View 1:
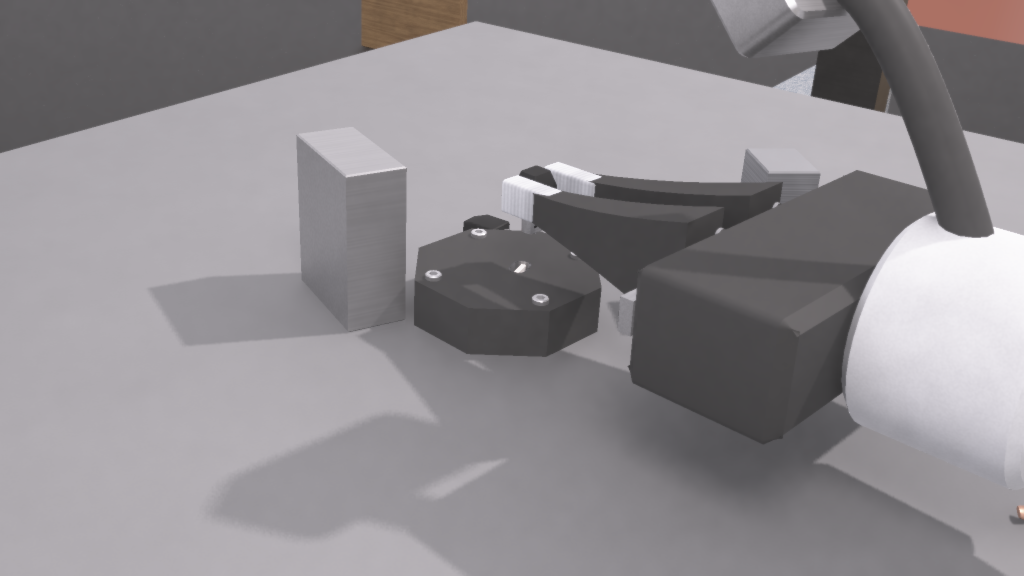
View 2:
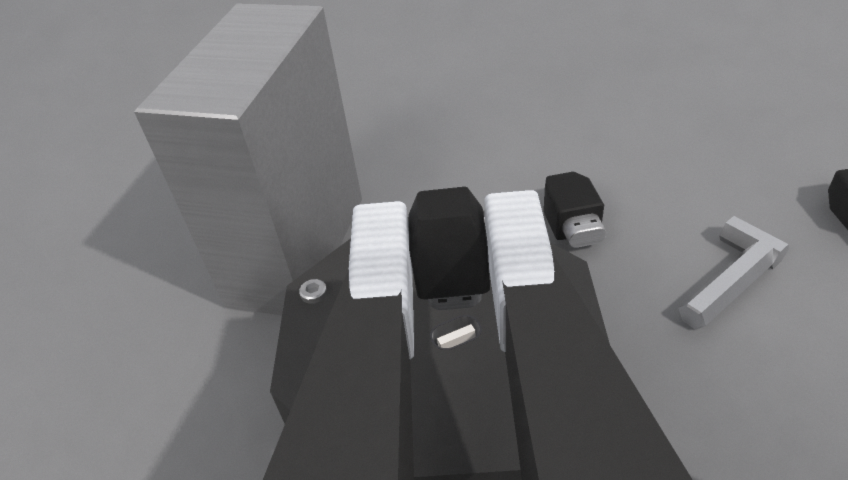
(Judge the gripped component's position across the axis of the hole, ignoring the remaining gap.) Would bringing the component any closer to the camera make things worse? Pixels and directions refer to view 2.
Yes
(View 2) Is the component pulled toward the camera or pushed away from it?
pulled
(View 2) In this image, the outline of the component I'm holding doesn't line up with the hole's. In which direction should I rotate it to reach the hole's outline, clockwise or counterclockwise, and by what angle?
Counterclockwise, 22°.
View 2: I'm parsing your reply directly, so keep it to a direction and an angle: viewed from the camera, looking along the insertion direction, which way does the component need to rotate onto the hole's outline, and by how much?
counterclockwise 22°
